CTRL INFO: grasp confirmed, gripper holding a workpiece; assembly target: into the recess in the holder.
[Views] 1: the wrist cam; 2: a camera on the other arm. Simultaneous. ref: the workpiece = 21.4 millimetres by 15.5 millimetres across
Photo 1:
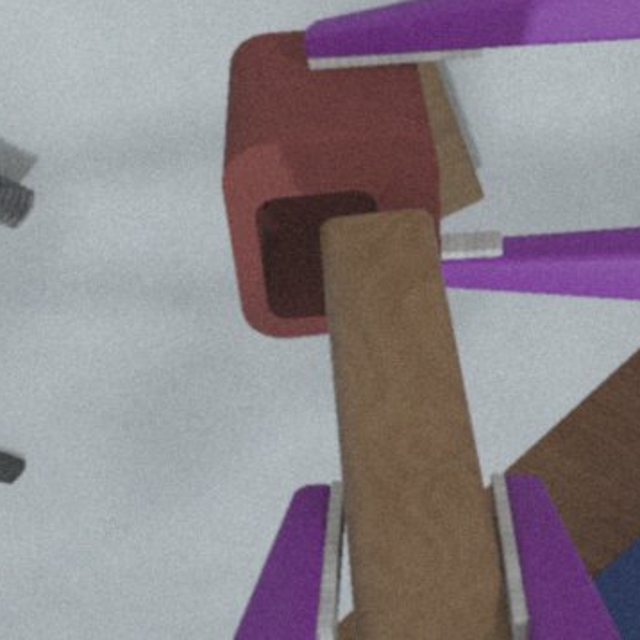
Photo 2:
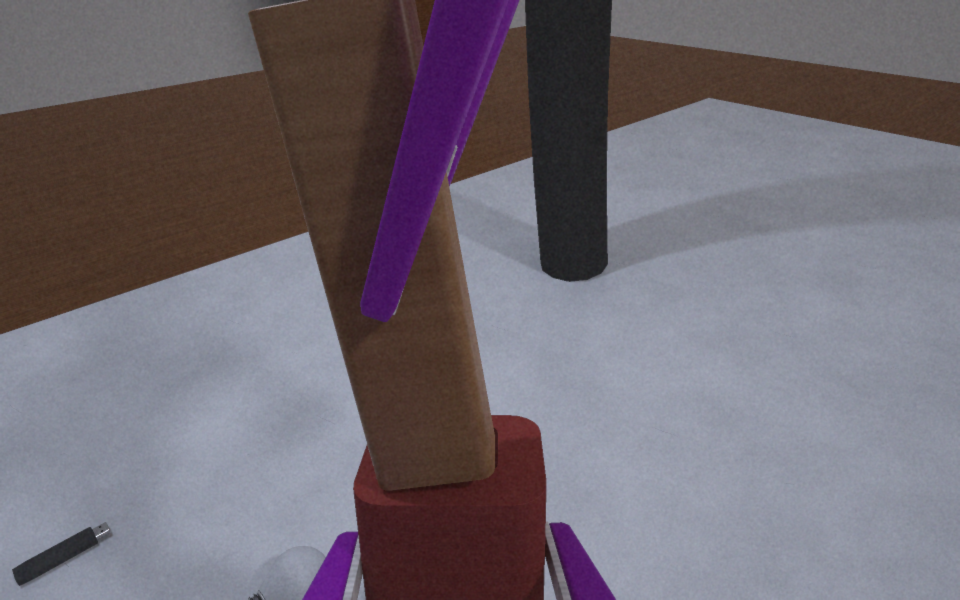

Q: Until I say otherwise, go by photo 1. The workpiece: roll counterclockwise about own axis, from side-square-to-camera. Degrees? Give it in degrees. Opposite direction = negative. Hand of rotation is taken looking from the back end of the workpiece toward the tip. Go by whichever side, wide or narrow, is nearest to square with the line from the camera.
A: -3

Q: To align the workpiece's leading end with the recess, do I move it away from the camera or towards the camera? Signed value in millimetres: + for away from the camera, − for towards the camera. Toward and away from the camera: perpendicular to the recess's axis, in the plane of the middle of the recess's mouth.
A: 0.3

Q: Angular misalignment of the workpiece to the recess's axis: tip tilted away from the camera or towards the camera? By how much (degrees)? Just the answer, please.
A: 8° towards

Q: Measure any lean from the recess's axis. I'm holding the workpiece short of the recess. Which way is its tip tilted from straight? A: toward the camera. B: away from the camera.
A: A

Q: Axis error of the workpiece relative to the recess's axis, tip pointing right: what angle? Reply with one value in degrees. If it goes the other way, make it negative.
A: -1
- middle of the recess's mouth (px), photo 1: (321, 257)
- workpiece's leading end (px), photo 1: (378, 263)
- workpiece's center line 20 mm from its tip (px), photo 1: (395, 383)
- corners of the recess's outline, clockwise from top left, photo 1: (252, 200), (376, 188), (384, 309), (269, 321)
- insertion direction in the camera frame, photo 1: [-0.13, -0.54, 0.83]
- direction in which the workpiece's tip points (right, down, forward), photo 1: [-0.15, -0.65, 0.74]
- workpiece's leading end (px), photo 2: (438, 458)
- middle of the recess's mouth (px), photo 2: (441, 447)
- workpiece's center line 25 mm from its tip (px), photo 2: (412, 340)
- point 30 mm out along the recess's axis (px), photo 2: (434, 310)
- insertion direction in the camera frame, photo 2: [0.02, 0.94, 0.35]
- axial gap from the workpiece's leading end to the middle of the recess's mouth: 3.0 mm
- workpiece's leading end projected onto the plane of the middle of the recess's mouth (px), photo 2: (439, 472)
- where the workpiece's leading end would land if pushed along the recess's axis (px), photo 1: (376, 250)
